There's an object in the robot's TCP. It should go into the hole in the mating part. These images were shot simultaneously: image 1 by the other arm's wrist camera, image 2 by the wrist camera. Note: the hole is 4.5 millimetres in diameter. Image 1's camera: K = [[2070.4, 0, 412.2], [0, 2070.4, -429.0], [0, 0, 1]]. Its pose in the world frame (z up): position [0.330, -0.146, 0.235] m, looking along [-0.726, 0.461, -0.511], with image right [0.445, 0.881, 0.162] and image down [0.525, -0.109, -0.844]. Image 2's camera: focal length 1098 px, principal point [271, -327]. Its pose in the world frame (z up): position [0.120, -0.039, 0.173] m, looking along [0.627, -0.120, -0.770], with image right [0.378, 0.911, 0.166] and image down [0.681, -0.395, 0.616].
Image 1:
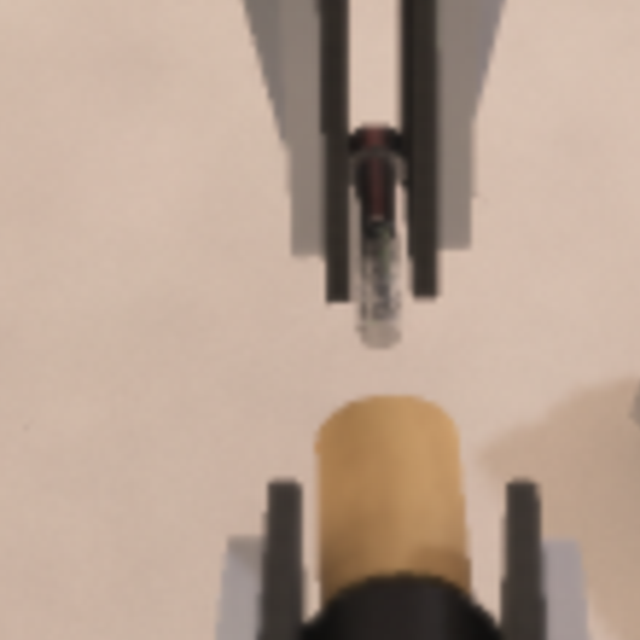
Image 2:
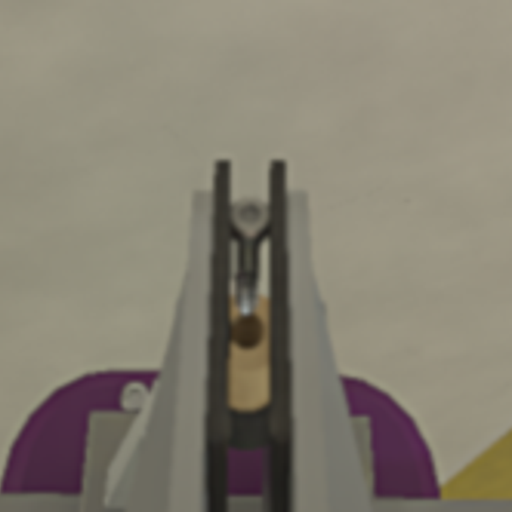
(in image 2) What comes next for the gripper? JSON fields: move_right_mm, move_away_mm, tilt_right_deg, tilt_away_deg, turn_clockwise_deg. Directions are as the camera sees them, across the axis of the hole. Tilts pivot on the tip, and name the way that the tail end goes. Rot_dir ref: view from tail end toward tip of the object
{"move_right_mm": 0.1, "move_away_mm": 0.0, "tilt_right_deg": -1, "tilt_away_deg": -4, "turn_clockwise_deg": 0}
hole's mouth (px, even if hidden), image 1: [387, 441]
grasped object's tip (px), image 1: [380, 335]
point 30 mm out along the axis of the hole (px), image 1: [368, 104]
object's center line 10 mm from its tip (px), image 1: [376, 228]
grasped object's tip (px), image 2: [246, 301]
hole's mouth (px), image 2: [247, 330]
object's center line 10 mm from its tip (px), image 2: [248, 256]
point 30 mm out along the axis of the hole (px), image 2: [247, 213]
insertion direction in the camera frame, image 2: [-0.01, 0.79, 0.61]
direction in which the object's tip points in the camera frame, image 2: [-0.03, 0.84, 0.55]
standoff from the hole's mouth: 8.3 mm
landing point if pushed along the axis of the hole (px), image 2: [246, 330]
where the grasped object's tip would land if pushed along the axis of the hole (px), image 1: [386, 441]
